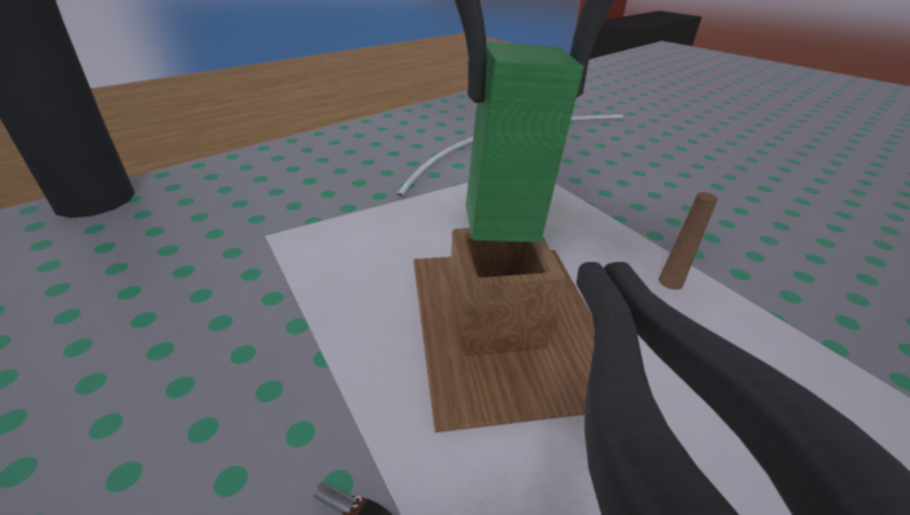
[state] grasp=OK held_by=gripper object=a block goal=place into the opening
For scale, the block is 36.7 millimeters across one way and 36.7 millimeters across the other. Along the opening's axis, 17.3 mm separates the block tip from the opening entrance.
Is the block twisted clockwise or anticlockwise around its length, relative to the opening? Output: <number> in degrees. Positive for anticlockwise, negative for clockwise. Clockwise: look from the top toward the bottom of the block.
-4

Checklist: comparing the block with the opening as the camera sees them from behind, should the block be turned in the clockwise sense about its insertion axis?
No

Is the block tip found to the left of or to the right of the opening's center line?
left

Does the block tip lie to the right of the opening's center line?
no

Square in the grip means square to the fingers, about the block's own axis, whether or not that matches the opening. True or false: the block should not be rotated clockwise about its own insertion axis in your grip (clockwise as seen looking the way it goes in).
True

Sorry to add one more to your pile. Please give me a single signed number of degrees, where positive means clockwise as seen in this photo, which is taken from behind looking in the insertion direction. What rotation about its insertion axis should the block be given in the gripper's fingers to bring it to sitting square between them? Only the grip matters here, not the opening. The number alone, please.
-4

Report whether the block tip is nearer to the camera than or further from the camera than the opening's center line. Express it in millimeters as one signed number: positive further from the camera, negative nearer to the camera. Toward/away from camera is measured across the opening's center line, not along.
2.8

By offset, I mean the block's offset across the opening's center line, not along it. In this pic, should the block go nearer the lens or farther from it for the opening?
Nearer

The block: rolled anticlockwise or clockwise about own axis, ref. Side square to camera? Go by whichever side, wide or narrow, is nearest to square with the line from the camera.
anticlockwise

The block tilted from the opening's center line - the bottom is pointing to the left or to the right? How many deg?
3° left

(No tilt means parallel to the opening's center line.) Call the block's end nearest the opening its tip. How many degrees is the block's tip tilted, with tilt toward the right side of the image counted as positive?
-3°
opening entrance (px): (504, 252)
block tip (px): (501, 222)
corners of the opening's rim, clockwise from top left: (466, 235), (527, 231), (547, 270), (478, 275)
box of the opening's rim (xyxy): [466, 231, 547, 275]
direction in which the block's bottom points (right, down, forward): [-0.08, 0.80, 0.59]
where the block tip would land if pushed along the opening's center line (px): (498, 248)
